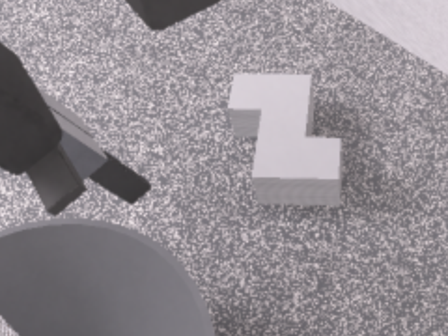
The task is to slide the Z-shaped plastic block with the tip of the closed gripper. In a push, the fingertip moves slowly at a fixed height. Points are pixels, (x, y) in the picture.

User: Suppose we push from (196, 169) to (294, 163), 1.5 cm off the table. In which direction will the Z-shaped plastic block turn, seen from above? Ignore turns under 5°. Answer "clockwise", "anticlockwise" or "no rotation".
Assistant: anticlockwise
